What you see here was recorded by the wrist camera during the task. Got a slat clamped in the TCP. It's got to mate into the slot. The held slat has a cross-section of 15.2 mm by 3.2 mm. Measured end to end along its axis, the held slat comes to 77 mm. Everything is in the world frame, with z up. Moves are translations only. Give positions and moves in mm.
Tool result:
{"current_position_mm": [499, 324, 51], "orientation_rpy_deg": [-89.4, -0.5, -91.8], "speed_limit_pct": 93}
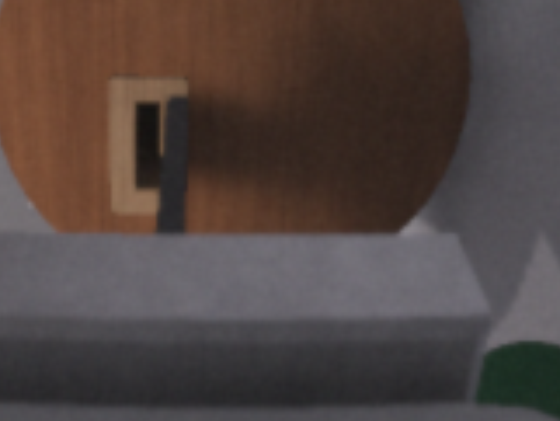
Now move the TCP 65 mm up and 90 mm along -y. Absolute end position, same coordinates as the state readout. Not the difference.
[499, 234, 116]
